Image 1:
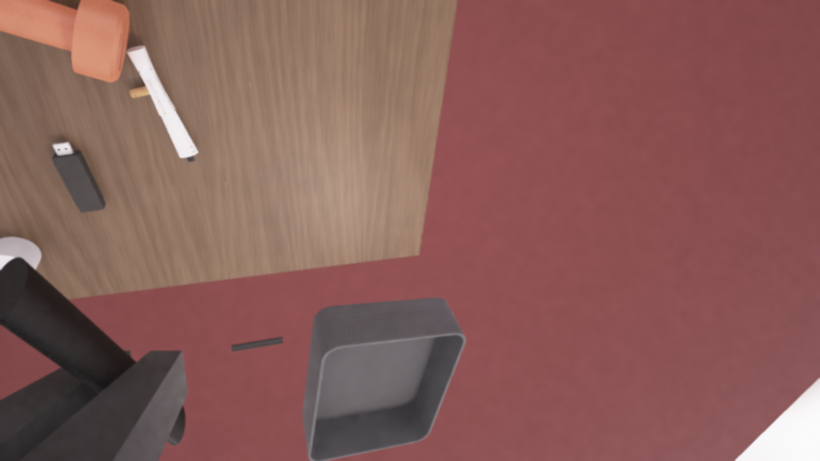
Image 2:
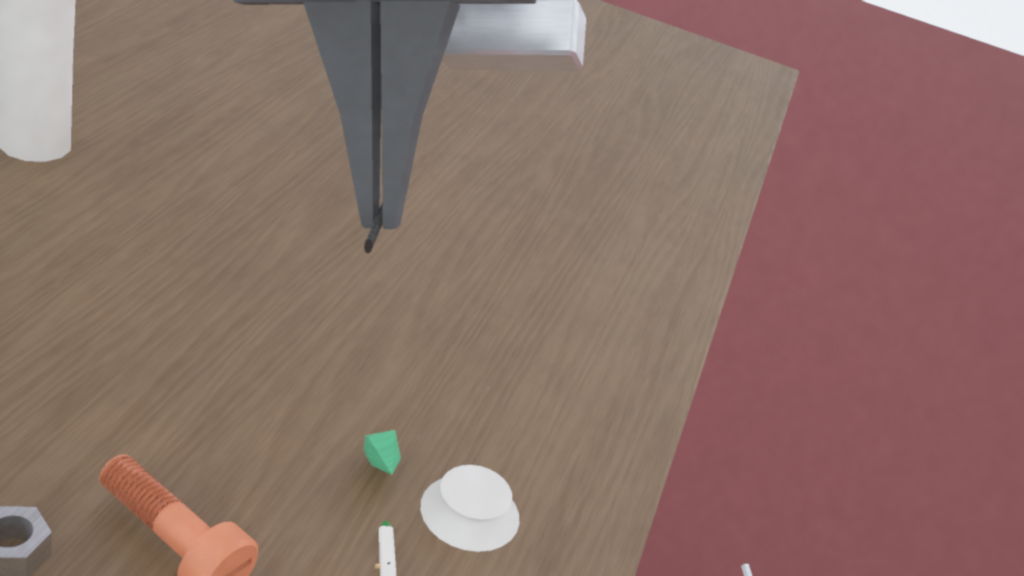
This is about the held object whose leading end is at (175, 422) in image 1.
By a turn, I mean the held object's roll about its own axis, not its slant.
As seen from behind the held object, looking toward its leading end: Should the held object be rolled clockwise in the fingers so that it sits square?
yes
